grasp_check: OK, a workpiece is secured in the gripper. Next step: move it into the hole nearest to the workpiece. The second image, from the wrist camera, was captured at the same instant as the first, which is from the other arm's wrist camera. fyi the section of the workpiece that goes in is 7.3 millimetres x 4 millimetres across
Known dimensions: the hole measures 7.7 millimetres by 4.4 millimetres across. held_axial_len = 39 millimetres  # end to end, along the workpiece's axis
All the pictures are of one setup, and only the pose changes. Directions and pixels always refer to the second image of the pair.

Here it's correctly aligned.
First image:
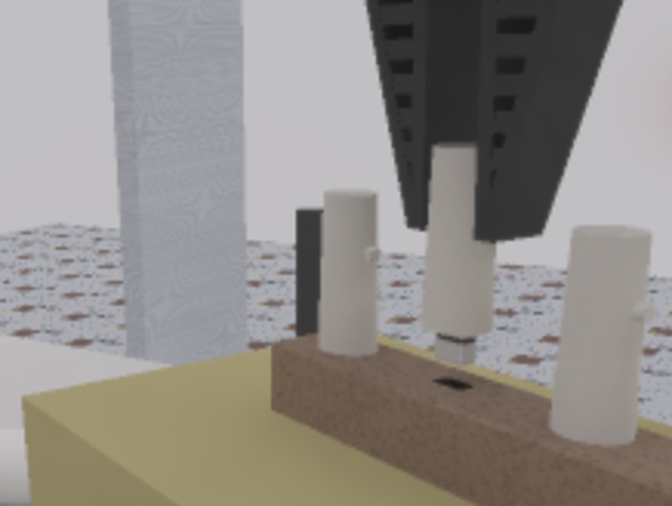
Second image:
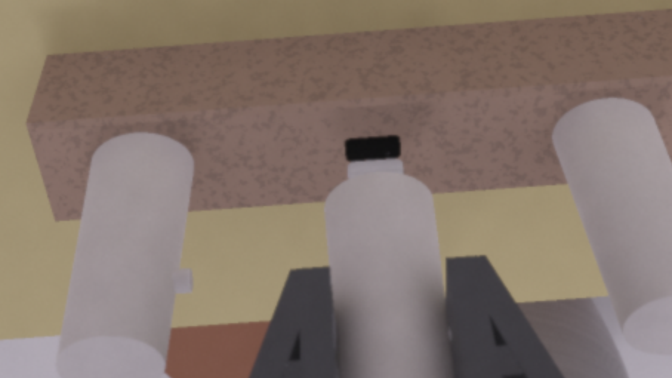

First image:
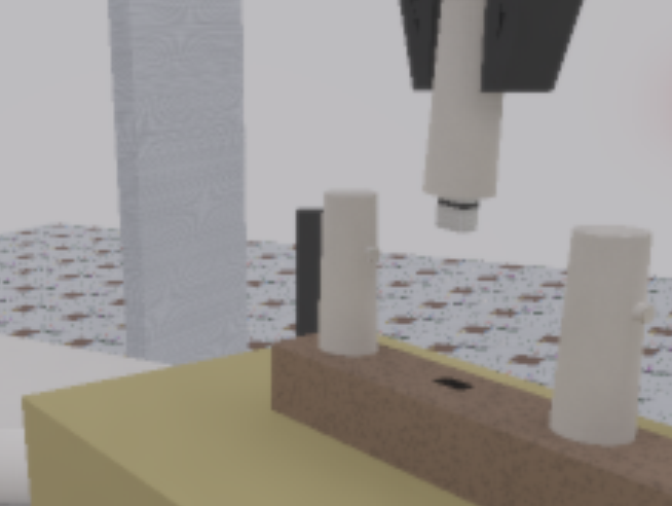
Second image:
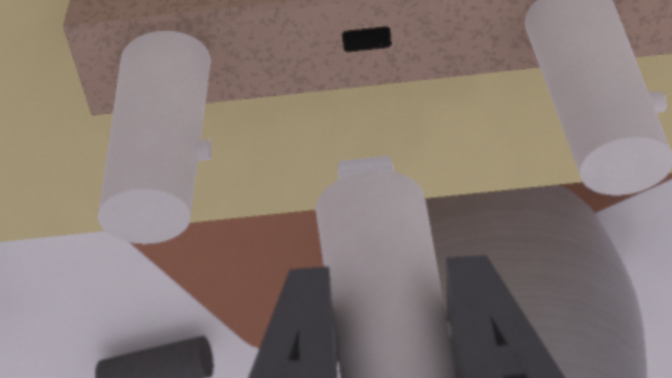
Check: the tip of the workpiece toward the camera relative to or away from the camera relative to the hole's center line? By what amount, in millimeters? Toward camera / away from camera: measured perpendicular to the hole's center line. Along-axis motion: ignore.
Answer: Toward, 0.7 mm
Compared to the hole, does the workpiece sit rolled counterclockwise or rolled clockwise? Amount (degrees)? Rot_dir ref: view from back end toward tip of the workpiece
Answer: Clockwise, 2°
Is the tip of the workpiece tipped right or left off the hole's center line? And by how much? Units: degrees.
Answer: Left, 3°
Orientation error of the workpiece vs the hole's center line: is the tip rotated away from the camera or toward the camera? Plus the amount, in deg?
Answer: 0°

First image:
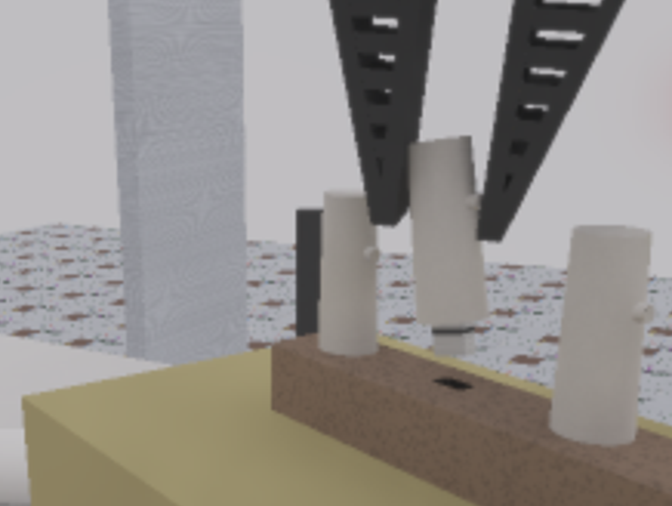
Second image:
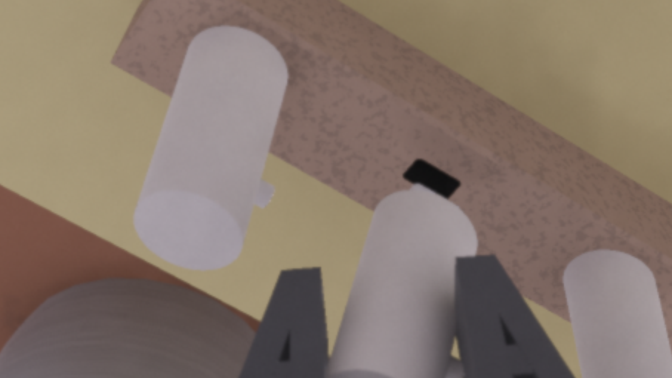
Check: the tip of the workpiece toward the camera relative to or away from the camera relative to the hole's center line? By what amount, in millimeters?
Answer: Toward, 0.1 mm
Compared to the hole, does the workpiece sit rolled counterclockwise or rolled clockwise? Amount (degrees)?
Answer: Counterclockwise, 8°
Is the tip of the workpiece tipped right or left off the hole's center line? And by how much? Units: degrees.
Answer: Right, 8°
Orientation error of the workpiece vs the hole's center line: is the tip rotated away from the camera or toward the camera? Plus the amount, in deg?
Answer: Away, 7°

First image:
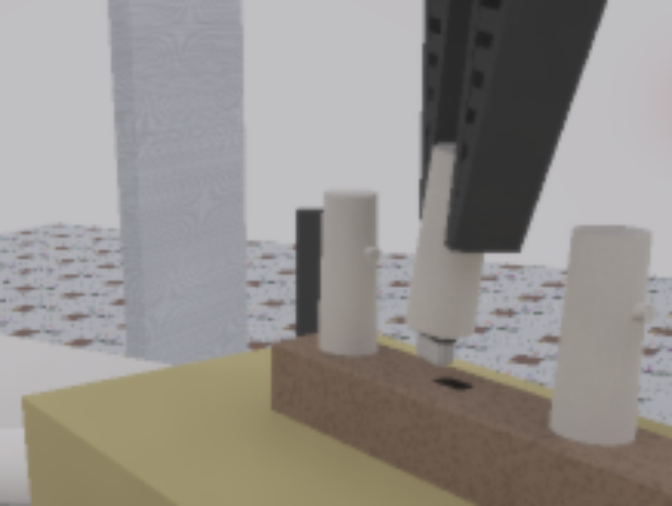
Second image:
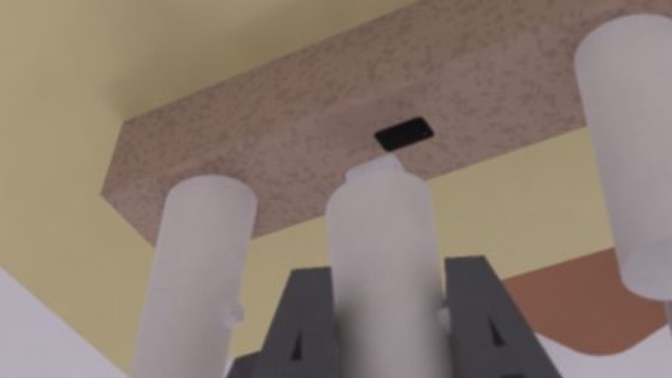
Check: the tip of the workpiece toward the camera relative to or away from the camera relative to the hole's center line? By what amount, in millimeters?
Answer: Away, 2.9 mm
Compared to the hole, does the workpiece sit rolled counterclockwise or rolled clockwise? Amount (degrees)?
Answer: Clockwise, 4°
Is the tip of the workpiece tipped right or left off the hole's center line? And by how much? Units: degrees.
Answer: Left, 6°
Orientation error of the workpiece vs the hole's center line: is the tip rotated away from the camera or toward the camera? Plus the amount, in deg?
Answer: Away, 4°

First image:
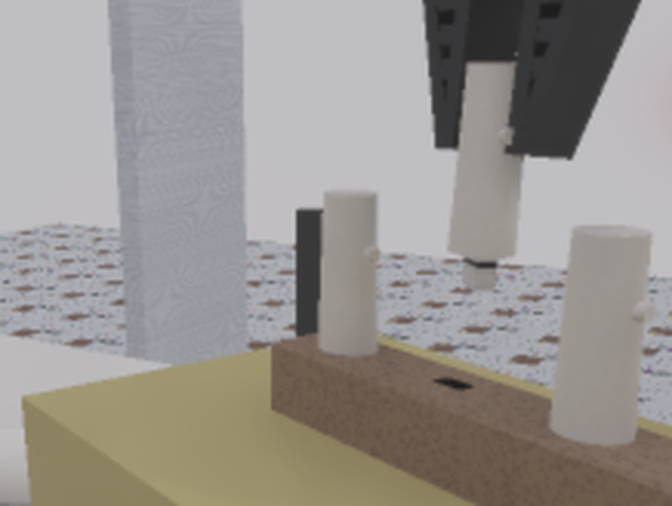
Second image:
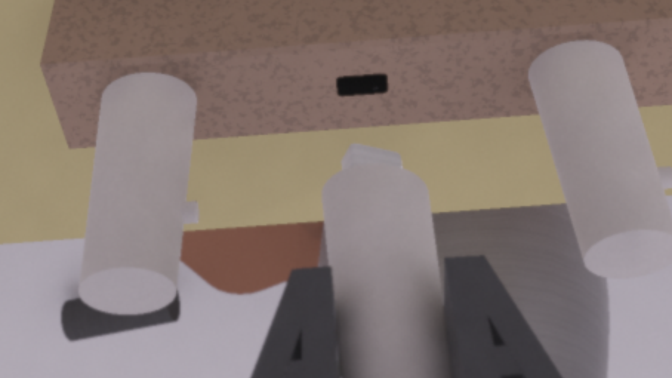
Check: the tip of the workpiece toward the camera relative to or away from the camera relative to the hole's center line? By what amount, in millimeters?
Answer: Toward, 4.8 mm
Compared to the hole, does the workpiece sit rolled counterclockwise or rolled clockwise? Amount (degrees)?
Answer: Clockwise, 24°
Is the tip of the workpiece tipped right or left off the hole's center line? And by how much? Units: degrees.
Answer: Left, 1°
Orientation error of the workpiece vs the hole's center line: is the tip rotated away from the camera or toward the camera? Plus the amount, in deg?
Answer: Away, 2°

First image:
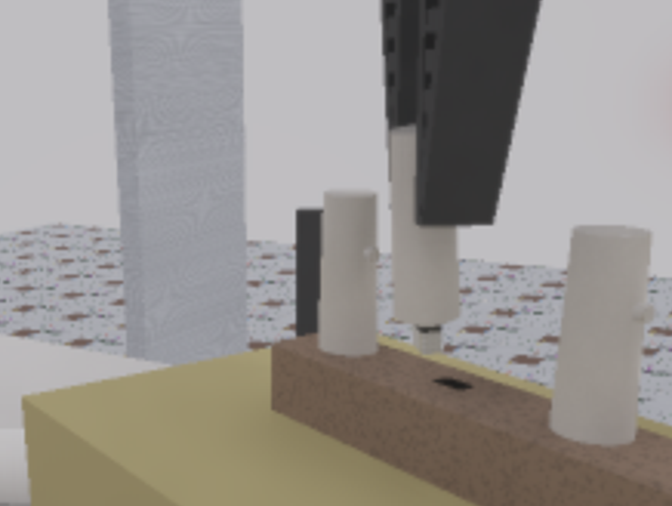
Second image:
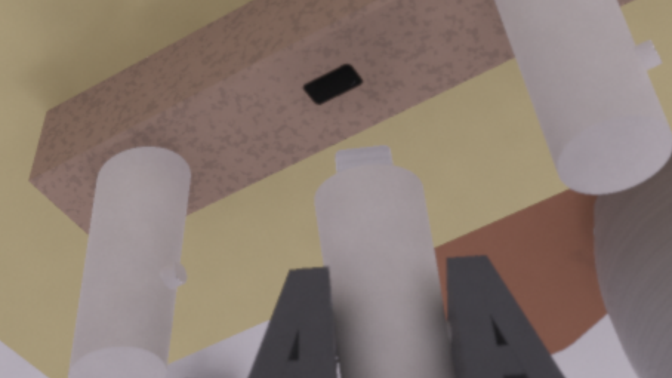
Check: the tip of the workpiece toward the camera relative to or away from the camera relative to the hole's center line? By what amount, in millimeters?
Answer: Away, 6.1 mm
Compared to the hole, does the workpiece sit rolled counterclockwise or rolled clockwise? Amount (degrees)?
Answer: Clockwise, 28°
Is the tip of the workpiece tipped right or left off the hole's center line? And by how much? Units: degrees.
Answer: Left, 2°
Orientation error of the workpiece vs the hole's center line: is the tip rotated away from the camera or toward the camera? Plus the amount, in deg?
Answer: Toward, 5°
